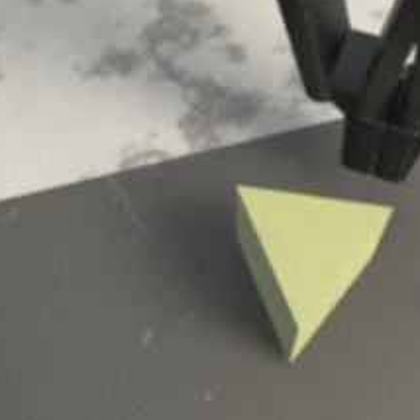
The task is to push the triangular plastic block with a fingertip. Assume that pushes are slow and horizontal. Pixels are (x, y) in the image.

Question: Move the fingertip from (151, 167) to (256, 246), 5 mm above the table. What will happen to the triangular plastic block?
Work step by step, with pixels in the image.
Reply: In the image, it goes mostly right.
The center of mass is at (303, 262). Projected to the push's height, it's at (300, 278).
The push's line passes through the center of mass.
Pushing right, through the center of mass, slides it with almost no turn.
Answer: It slides along with almost no turn.
